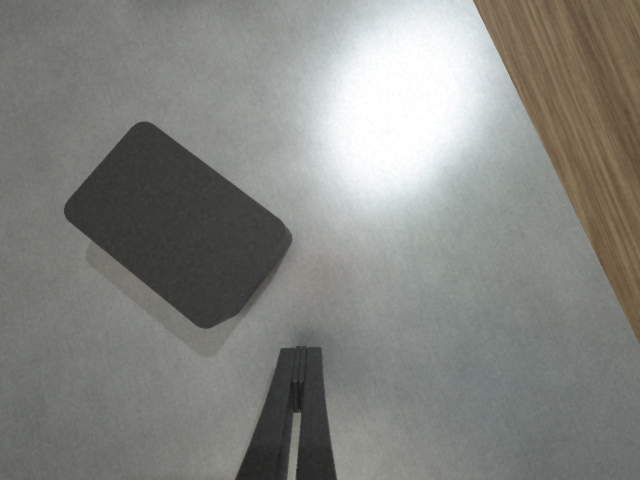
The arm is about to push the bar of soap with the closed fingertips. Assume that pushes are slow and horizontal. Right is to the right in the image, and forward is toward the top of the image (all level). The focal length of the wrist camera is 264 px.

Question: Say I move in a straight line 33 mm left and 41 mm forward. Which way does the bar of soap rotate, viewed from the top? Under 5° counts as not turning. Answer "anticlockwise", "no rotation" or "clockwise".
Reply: no rotation

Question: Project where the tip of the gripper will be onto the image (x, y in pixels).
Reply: (227, 261)
